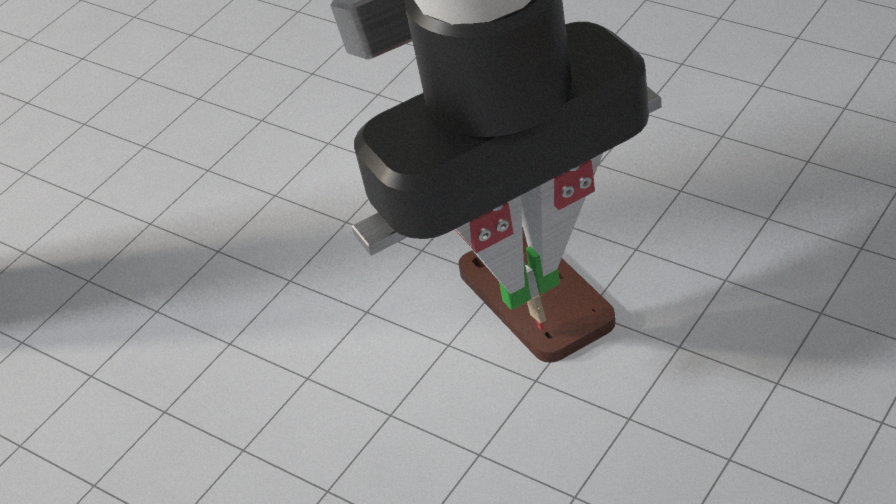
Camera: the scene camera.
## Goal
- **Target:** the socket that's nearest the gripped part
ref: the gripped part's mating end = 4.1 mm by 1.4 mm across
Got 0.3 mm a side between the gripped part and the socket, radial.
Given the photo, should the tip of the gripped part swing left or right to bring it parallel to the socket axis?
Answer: Left
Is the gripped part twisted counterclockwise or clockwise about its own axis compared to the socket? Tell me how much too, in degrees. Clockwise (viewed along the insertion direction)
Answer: Unclear from this view: probably between 22 degrees clockwise and 12 degrees counterclockwise. A closer look or another angle would help.
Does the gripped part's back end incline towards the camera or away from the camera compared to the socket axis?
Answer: Away
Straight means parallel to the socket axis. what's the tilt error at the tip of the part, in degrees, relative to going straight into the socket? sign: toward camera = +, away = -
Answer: +11°
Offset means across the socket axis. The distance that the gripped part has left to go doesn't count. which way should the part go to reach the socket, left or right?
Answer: right
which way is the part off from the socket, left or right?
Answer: left
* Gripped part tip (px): [541, 328]
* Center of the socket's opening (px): [548, 335]
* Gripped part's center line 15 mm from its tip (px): [533, 299]
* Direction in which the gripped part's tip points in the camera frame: [0.24, 0.82, 0.51]
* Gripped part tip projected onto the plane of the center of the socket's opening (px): [541, 335]
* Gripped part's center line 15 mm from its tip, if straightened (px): [538, 303]
